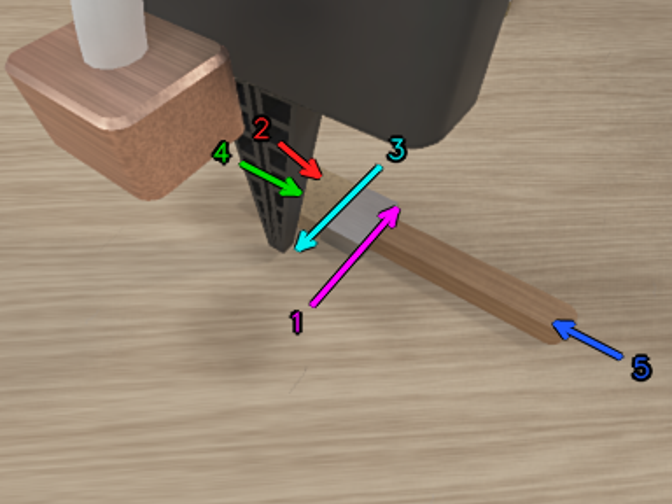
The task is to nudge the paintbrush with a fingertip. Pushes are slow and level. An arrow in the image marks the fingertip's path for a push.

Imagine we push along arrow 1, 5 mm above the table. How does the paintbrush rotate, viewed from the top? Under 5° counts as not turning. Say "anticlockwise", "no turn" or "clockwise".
clockwise
